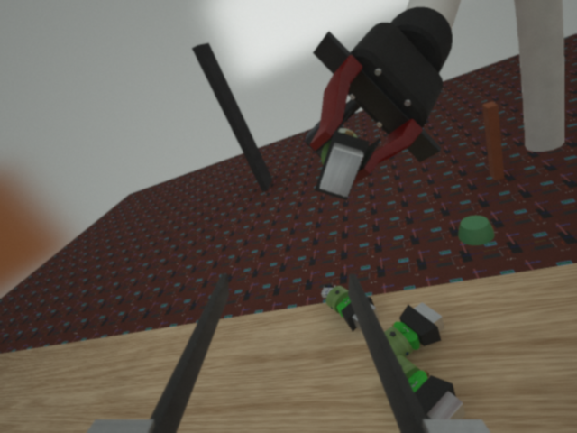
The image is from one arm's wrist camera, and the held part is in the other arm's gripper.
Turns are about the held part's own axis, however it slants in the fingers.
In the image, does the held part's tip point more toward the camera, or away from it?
Toward
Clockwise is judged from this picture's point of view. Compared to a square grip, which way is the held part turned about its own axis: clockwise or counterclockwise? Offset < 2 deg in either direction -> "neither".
Counterclockwise
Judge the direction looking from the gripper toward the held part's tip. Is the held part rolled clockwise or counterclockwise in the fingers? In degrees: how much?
Clockwise, 26 deg
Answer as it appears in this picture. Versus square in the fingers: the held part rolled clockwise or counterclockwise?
Counterclockwise
